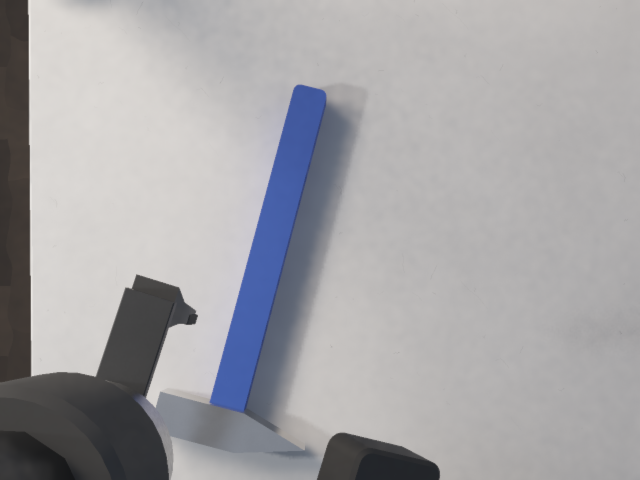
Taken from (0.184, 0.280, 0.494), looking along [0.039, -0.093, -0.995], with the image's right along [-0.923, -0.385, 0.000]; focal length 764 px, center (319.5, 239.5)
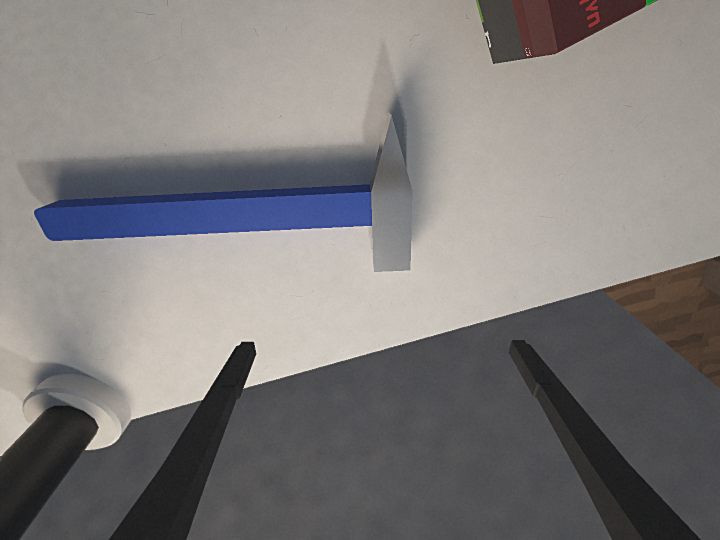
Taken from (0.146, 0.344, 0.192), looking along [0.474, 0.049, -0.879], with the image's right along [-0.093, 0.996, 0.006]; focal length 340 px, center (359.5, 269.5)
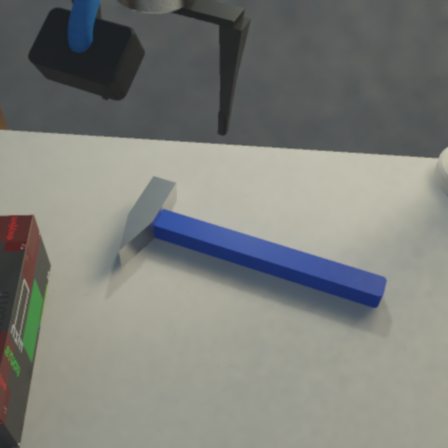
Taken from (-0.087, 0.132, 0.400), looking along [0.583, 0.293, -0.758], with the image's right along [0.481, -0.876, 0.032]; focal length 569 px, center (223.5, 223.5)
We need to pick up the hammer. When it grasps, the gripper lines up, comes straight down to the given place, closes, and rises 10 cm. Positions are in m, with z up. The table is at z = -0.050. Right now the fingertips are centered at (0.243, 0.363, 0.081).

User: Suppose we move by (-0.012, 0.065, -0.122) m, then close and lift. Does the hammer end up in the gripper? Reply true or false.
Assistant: false

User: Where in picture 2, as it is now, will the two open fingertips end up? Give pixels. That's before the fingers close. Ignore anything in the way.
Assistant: (388, 228) and (535, 228)

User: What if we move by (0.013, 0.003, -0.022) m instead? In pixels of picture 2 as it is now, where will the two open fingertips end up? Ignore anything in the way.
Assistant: (273, 337) and (489, 336)

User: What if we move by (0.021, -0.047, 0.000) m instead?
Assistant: (152, 376) and (393, 374)

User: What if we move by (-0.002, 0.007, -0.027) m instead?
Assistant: (283, 309) and (502, 308)

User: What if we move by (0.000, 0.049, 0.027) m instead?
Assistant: (372, 407) and (669, 405)

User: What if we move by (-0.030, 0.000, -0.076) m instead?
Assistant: (287, 219) and (473, 218)

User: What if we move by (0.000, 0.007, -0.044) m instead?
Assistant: (291, 292) and (490, 291)

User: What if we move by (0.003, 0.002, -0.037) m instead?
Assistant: (278, 304) and (484, 303)
